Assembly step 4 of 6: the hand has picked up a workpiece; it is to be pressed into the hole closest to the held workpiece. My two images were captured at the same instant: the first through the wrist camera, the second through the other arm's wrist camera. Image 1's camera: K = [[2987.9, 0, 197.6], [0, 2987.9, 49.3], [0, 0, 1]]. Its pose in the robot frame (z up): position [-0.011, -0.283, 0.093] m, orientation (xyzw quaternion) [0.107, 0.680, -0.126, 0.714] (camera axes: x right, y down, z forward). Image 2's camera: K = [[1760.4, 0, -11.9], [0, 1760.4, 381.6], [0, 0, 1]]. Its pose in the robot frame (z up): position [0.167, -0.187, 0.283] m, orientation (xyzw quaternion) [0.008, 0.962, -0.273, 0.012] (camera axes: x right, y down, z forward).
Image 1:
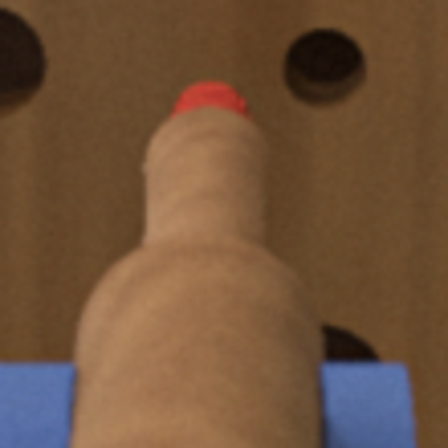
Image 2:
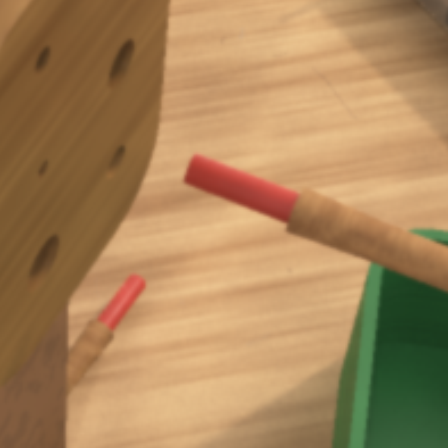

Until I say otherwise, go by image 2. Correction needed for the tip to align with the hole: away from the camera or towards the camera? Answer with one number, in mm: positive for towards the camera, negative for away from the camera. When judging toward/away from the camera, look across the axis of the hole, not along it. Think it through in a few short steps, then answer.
Image 2: tip at [189, 168], hole at [116, 161]
Image 1: tip at [210, 120], hole at [324, 69]
Let g be the gap along the axis, d the offset away from image 2's camera, and s the offset downward in image 2
s ≈ -3.2 mm
In image 2 it looks 9.2 mm out along the axis: 0.96 g + 0.28 d = 9.2
In image 1 it looks -6.0 mm across the axis (right is positive): 0.78 d + 0.62 s = -6.0
Solving: g = 11.1 mm, d = -5.1 mm
Final answer: -5.1
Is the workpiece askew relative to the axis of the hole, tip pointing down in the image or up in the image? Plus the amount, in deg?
down, 2 degrees
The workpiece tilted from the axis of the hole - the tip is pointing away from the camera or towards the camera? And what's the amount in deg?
towards, 5 degrees
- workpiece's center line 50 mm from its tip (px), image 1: [200, 334]
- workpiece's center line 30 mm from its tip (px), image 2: [406, 253]
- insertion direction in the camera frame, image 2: [-0.85, -0.43, 0.29]
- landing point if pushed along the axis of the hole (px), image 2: [116, 135]
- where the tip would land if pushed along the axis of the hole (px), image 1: [220, 73]
